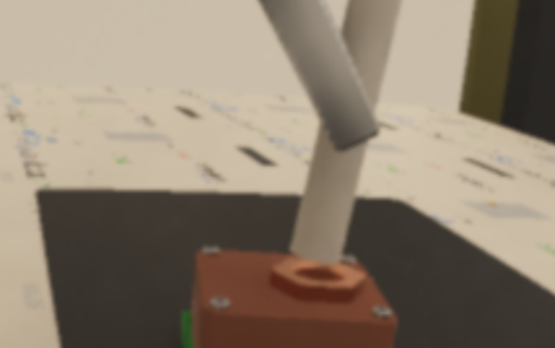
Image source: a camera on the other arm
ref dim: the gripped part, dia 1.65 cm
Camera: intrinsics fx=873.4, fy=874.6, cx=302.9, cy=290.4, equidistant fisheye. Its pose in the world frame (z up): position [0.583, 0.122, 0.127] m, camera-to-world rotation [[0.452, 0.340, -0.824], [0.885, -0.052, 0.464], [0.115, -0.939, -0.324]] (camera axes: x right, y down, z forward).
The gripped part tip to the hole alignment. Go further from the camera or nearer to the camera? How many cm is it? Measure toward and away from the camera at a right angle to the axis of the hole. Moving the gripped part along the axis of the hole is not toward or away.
Hard to tell from this view: probably between 0.20 cm nearer and 1.00 cm further. I'd look again from closer, or from another side.

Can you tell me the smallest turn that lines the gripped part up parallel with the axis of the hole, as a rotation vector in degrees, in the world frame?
[5, -3, 0]

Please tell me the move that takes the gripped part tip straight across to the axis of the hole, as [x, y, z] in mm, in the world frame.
[-3.4, 4.4, 0.0]

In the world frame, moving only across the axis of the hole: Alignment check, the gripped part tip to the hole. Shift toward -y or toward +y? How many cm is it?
0.44 cm +y

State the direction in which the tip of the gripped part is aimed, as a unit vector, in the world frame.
[-0.05, -0.09, -0.99]

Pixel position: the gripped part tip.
(315, 254)

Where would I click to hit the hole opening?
(319, 272)

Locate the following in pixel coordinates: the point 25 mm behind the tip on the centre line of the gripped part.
(332, 181)

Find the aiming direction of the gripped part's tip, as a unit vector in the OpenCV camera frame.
[-0.22, 0.92, 0.32]

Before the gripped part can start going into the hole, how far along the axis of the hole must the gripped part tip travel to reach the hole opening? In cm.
0.75 cm

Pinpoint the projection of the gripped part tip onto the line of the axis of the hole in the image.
(322, 250)

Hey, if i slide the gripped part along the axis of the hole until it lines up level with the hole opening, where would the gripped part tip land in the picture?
(312, 275)
